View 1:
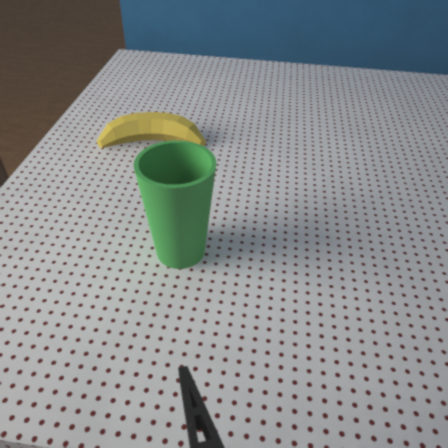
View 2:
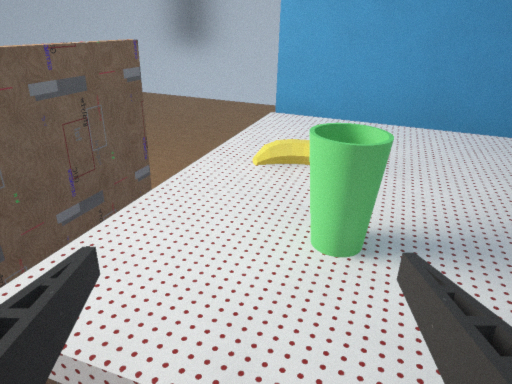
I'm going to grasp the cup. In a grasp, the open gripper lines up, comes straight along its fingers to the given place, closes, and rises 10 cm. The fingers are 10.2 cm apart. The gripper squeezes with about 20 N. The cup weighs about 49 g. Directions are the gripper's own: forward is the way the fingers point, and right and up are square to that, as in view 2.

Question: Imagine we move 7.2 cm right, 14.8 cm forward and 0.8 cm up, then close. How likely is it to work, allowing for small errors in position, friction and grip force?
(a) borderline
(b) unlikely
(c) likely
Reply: a

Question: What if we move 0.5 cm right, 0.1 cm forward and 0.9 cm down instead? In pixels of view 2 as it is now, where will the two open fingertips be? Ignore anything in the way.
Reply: (116, 282) and (406, 287)

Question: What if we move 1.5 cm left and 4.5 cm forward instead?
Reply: (102, 200) and (330, 205)

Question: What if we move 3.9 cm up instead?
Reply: (78, 148) and (424, 156)

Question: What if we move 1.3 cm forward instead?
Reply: (111, 239) and (387, 245)

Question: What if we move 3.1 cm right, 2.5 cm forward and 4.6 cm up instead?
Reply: (194, 109) and (484, 117)

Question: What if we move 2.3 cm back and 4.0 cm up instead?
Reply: (37, 177) and (464, 187)
